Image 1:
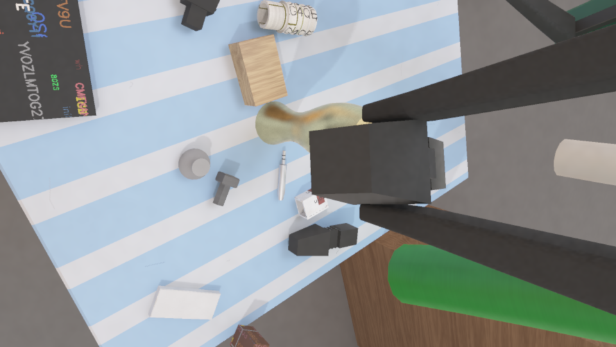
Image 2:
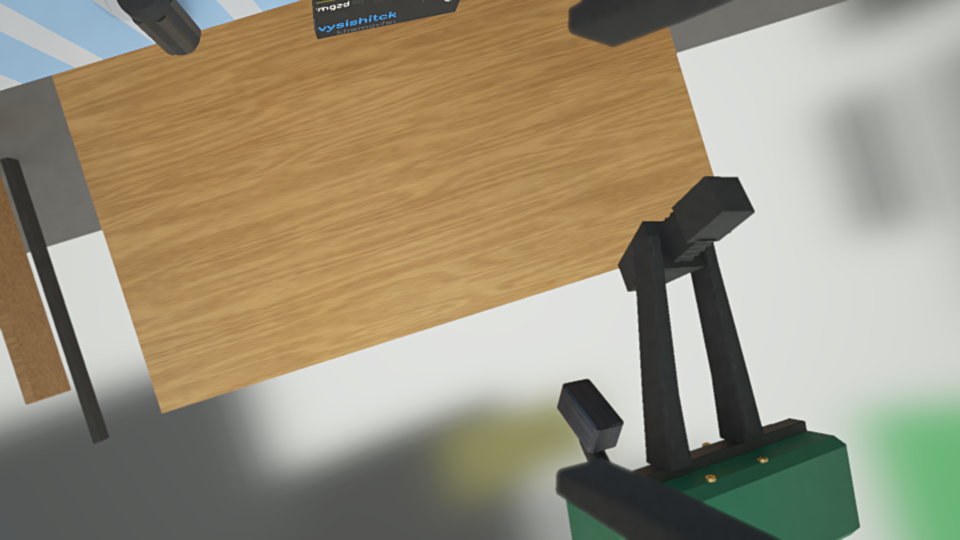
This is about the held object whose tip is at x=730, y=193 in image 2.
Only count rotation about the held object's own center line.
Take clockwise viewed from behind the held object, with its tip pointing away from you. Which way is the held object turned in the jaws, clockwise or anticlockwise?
anticlockwise
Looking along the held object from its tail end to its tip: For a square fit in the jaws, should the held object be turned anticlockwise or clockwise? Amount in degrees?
clockwise, 5°
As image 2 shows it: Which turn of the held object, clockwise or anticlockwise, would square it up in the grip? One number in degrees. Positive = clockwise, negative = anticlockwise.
-5
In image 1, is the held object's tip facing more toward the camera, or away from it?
away
